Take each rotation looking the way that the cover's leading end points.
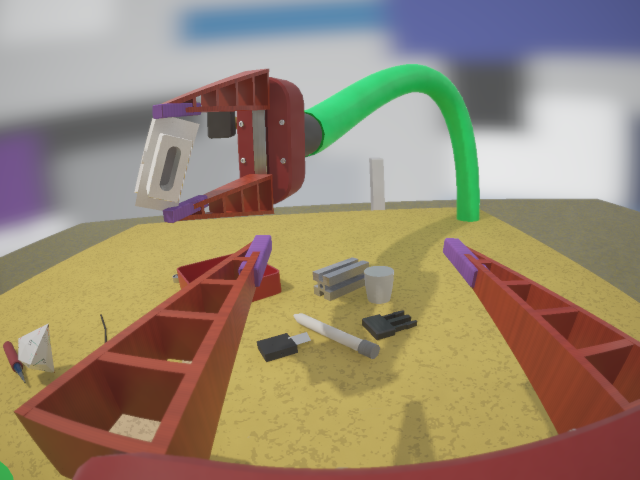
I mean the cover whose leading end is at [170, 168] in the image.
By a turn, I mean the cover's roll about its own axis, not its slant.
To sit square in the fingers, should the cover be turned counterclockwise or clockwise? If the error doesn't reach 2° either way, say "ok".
clockwise
